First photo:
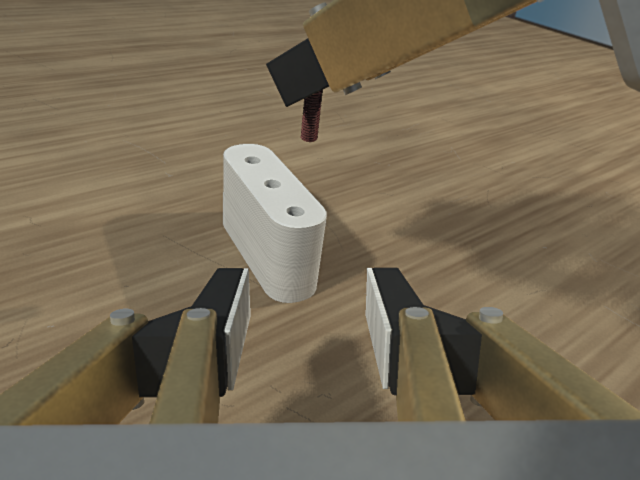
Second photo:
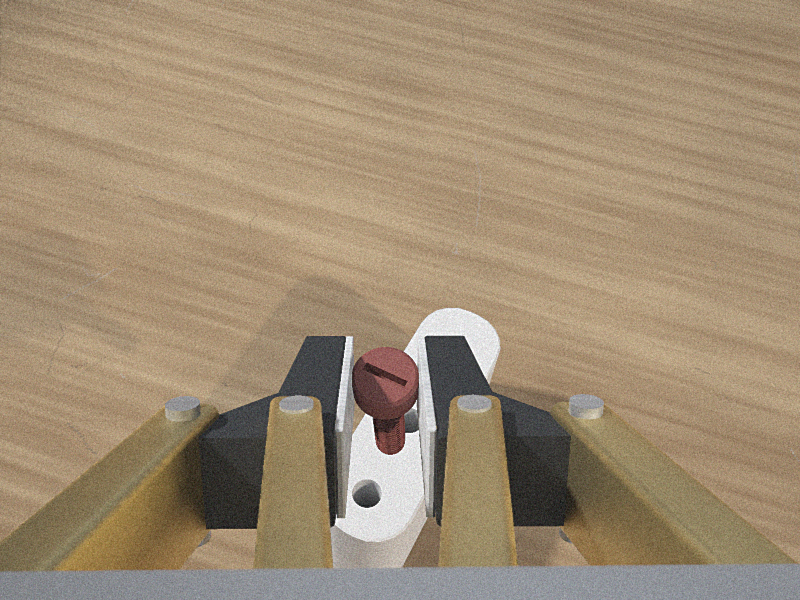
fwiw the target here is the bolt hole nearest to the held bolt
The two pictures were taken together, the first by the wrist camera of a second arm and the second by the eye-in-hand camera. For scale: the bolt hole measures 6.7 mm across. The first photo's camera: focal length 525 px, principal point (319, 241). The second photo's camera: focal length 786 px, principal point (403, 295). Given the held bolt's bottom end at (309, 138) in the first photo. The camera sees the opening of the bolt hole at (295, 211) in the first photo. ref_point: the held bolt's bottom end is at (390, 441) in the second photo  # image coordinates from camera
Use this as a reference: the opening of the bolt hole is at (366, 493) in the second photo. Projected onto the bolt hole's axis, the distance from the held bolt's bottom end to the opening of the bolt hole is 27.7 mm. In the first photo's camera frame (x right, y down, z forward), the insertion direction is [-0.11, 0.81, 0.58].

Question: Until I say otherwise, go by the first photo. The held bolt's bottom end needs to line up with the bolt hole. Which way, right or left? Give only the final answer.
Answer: left
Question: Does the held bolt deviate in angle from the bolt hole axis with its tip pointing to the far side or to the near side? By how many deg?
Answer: 5° to the far side
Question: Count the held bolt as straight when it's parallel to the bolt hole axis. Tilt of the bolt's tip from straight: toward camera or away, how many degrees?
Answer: Away, 5°
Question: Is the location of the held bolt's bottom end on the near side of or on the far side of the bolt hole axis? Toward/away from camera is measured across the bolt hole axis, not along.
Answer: far side
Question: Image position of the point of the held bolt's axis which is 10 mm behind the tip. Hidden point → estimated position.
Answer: (311, 111)
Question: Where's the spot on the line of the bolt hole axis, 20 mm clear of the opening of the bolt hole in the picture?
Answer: (300, 162)
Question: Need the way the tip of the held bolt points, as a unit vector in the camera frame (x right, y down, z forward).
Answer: [-0.10, 0.75, 0.65]
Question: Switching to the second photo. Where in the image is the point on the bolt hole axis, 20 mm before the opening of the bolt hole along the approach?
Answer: (369, 457)
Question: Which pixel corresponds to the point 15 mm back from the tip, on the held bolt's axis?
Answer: (387, 409)
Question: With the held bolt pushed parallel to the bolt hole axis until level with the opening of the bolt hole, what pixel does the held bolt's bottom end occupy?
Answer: (384, 493)
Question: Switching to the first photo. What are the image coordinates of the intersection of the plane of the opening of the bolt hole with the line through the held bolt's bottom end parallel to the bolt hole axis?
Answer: (301, 207)
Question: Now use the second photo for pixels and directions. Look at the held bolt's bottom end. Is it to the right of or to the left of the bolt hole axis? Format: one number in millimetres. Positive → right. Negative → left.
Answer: 3.9
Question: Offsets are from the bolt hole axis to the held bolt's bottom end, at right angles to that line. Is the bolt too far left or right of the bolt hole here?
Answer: right
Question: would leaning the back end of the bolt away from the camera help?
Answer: yes
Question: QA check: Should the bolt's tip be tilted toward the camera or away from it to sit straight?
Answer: The tip should be tilted 3° toward the camera.
